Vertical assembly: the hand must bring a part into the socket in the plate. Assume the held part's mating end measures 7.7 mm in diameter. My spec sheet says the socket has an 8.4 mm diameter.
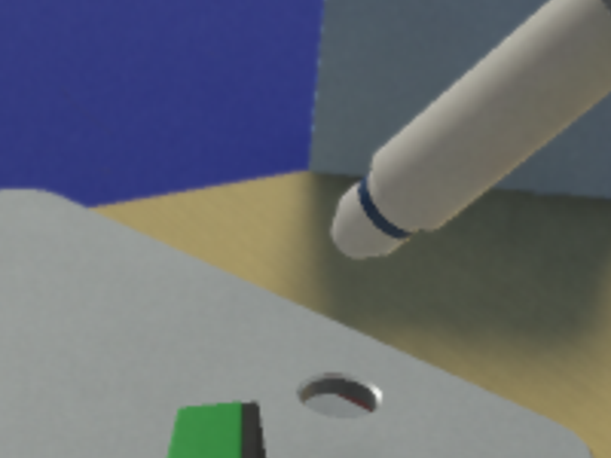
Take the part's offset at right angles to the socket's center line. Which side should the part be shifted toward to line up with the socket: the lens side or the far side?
the lens side
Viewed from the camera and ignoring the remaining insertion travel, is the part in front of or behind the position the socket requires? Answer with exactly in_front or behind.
behind
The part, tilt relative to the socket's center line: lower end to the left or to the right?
Left
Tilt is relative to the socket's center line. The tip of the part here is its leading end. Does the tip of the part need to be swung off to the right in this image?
Yes.
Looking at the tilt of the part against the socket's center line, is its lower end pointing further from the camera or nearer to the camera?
Further
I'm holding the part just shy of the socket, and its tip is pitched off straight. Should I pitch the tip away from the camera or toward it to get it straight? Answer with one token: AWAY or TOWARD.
TOWARD
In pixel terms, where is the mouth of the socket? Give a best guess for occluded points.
[339, 394]
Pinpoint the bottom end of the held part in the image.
[347, 240]
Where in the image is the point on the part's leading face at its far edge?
[352, 228]
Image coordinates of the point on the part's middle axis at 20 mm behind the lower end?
[477, 132]
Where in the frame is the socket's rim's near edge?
[337, 415]
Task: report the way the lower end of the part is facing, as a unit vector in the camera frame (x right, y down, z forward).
[-0.60, 0.49, 0.63]
